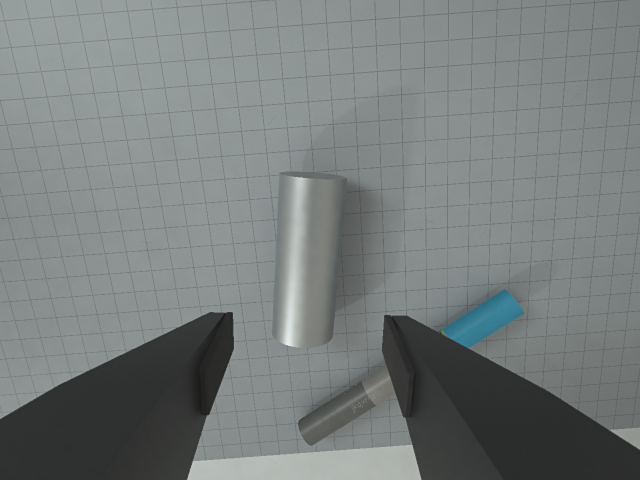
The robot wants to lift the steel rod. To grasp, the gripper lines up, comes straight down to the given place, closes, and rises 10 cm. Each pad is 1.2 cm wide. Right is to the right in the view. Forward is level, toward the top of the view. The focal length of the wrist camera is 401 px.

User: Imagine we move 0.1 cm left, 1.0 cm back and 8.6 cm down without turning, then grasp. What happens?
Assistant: It's held firmly, and lifts cleanly.

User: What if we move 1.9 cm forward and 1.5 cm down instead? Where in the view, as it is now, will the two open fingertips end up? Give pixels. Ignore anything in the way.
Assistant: (239, 257) and (377, 260)

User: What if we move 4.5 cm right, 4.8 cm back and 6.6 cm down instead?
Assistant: (354, 355) and (445, 357)

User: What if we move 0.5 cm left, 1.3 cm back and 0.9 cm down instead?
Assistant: (227, 353) and (362, 355)

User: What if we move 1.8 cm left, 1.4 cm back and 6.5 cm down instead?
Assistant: (223, 293) and (320, 295)

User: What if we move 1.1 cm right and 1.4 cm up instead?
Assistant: (265, 353) and (431, 355)

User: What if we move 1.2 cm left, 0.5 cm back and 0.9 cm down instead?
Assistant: (202, 330) and (341, 333)

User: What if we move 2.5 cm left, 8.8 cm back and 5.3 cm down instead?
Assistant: (213, 444) and (307, 445)
